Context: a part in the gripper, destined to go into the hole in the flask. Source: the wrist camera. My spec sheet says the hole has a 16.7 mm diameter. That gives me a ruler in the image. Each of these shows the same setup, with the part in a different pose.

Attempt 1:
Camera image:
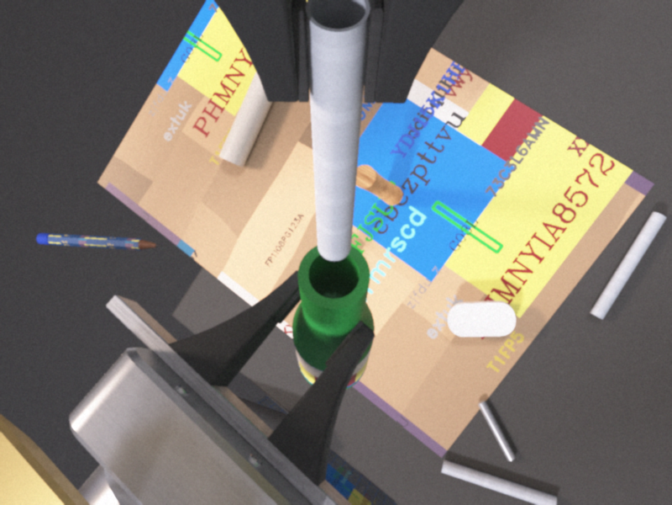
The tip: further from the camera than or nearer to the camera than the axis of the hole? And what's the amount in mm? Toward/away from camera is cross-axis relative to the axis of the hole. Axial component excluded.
0.0 mm
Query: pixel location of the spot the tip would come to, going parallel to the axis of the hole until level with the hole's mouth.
(334, 274)
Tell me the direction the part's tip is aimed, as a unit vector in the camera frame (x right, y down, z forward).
[0.00, 0.41, 0.91]
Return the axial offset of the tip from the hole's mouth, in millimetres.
22.2

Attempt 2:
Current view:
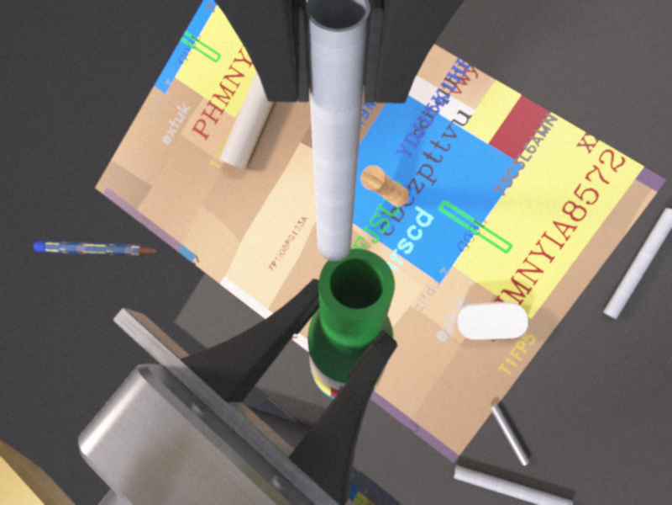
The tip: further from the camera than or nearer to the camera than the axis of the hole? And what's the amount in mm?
5.7 mm further
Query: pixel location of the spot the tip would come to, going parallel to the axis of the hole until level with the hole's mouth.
(334, 264)
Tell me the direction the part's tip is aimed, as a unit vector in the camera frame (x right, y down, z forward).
[0.00, 0.41, 0.91]
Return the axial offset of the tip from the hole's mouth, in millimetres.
14.2

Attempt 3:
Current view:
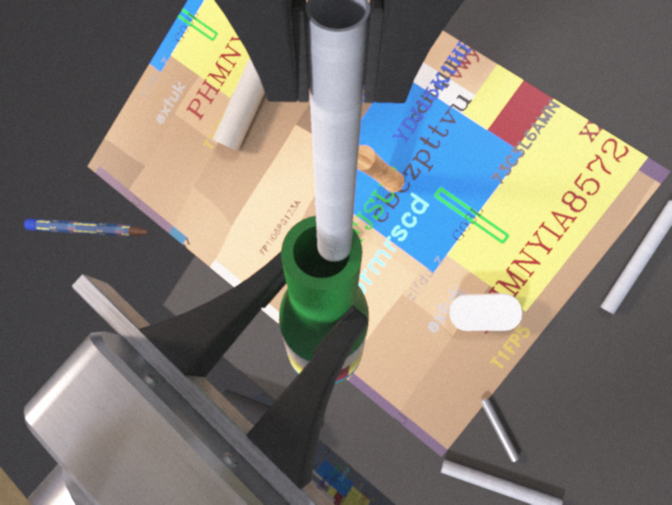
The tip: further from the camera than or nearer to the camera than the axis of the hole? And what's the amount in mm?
1.6 mm further
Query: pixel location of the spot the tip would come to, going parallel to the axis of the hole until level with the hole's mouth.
(334, 245)
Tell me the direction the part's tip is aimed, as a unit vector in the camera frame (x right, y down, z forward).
[0.00, 0.41, 0.91]
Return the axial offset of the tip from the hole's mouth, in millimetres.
0.2

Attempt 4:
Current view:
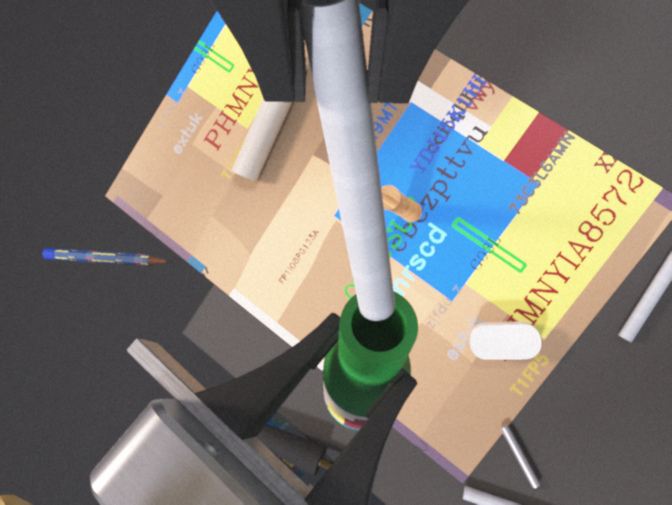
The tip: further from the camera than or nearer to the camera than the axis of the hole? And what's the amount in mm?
0.6 mm nearer
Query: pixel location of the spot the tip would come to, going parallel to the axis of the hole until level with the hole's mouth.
(372, 325)
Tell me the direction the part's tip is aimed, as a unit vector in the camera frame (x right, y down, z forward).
[0.16, 0.65, 0.75]
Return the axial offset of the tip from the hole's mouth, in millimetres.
18.1

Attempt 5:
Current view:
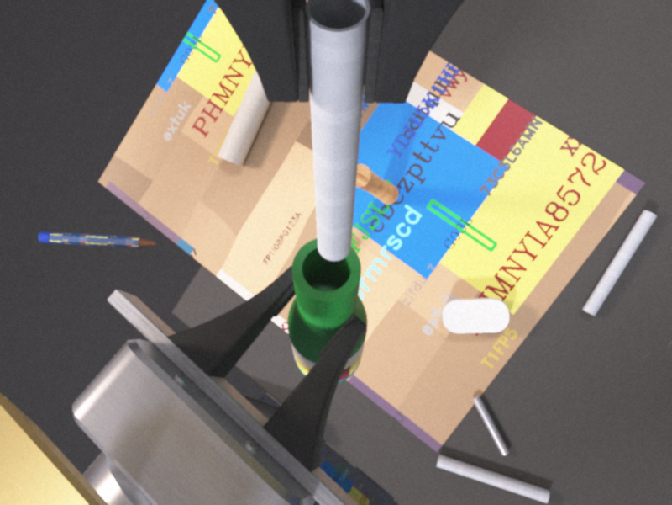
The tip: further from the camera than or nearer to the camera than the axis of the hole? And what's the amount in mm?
4.6 mm nearer
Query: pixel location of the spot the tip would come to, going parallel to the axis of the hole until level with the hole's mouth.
(333, 281)
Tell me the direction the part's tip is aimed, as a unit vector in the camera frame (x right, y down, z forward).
[0.00, 0.41, 0.91]
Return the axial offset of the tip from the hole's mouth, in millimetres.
28.4
